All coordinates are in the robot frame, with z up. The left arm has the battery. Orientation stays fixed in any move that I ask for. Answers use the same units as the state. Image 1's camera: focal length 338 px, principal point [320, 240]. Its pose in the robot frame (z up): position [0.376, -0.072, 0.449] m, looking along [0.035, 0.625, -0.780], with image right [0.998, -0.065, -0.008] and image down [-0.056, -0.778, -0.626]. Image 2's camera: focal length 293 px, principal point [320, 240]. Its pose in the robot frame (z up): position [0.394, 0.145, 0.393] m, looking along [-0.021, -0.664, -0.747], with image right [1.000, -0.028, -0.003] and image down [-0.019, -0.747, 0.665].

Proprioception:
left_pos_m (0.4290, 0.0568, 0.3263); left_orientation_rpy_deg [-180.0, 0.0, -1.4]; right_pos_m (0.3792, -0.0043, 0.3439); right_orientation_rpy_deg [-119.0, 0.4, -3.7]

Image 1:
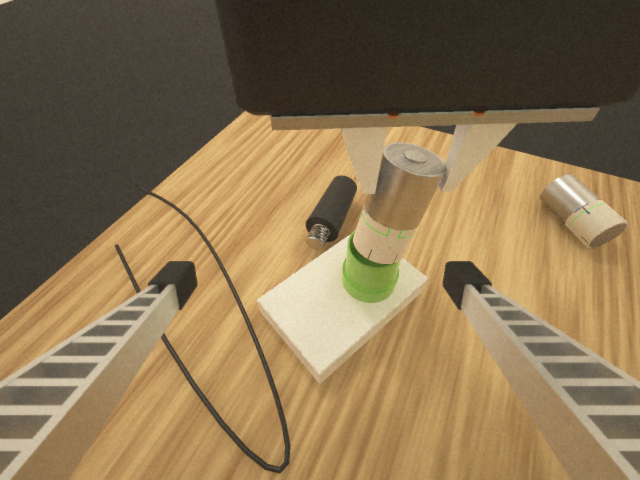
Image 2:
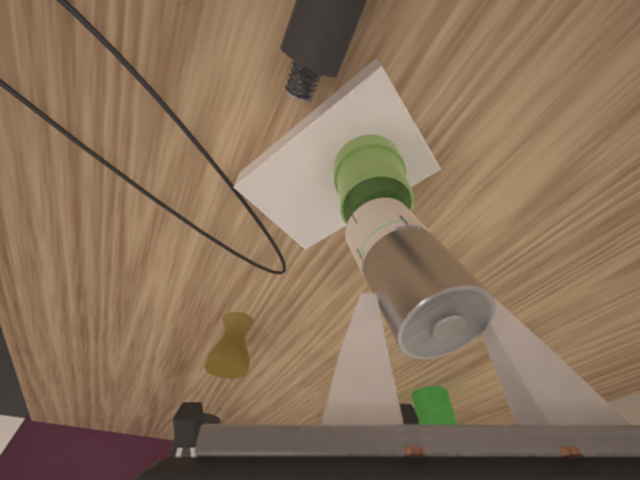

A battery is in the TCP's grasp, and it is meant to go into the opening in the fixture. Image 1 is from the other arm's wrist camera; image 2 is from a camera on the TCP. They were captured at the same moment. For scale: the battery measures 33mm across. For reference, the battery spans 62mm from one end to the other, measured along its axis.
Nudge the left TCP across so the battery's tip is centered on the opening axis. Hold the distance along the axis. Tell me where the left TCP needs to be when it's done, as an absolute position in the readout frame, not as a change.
(0.4290, 0.0632, 0.3263)
